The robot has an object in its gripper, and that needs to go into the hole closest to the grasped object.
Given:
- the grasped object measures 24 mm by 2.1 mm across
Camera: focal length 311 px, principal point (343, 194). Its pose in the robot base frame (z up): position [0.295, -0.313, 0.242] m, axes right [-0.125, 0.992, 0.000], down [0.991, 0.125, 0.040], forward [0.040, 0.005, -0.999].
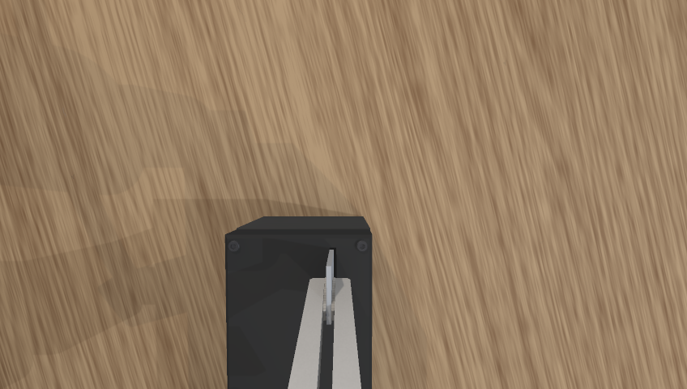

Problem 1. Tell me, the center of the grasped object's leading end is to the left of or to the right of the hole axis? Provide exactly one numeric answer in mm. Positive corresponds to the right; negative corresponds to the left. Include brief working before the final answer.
Leading end at (331, 272), hole at (332, 272)
Gap along the axis ≈ 1.7 mm
Pushed straight in, it lands at (331, 271)
Its miss has a component of 1.1 px to the left
Scale that way ≈ 1.94 px/mm
Offset = 1.1 / 1.94 = 0.6 mm
Final answer: -0.6
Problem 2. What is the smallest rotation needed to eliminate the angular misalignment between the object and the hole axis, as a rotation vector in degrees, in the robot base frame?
[0, 0, 0]
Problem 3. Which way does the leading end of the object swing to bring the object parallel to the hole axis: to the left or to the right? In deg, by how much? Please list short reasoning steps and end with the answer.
Leading end at (331, 272)
30 mm back along its center line: (329, 293)
If it were straight, that would be at (329, 294)
The difference has a component of 0.0 px to the left
At about 2.42 px/mm, that's 0.0 / 2.42 = 0.0 mm
Its tail end leans asin(0.0 / 30) = 0° that way
Final answer: 0°
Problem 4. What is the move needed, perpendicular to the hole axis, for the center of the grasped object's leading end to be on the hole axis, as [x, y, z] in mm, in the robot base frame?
[0.0, 0.5, 0.0]
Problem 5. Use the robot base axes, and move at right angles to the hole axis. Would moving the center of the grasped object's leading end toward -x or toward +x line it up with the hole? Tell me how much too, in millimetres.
0.0 mm
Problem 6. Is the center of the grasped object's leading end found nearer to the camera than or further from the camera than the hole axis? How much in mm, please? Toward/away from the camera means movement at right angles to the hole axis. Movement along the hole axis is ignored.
0.0 mm
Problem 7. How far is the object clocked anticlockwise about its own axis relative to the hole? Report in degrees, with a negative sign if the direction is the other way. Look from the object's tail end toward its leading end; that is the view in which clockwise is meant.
0
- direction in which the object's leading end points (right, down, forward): [0.00, -0.04, 1.00]
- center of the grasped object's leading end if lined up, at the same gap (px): (332, 273)
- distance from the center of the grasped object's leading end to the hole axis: 0.5 mm
